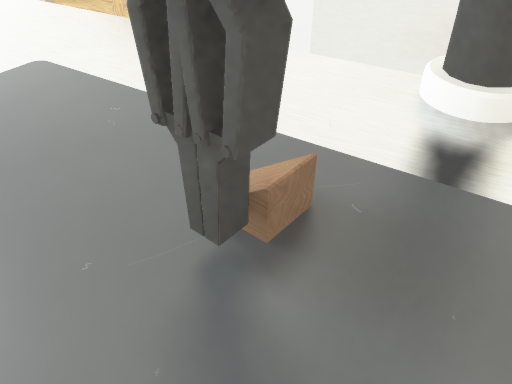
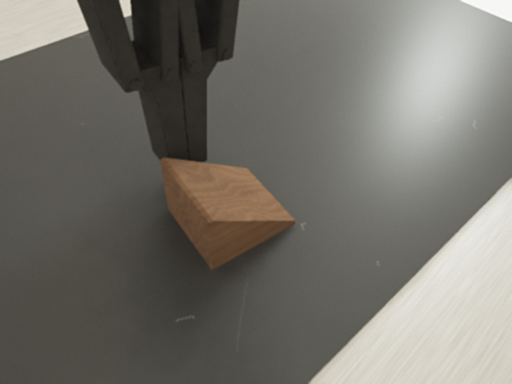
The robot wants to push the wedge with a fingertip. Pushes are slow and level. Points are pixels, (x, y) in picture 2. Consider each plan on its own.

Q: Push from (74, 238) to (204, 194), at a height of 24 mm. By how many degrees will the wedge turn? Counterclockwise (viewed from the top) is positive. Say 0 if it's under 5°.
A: 0

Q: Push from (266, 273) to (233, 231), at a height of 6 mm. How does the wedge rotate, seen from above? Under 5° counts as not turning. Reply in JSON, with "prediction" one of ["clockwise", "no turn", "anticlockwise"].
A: {"prediction": "no turn"}

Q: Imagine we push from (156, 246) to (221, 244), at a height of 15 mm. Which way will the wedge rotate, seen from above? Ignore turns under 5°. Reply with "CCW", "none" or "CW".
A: CCW

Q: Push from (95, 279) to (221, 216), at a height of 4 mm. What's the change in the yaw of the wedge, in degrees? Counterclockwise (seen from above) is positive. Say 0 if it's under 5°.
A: 0

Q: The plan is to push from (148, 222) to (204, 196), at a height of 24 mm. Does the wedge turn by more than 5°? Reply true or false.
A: false

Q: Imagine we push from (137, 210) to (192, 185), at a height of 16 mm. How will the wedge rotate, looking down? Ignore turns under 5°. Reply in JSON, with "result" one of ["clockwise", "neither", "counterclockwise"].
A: {"result": "clockwise"}

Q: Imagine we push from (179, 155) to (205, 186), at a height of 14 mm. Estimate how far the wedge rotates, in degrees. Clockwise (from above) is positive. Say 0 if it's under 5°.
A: 0

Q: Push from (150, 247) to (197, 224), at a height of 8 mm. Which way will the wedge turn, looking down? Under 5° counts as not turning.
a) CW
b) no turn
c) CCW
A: b

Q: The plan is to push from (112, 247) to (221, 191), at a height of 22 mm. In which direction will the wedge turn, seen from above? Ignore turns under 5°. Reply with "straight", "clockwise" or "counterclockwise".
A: straight

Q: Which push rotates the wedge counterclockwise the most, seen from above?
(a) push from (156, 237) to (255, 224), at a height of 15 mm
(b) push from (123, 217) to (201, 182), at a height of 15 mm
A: (a)
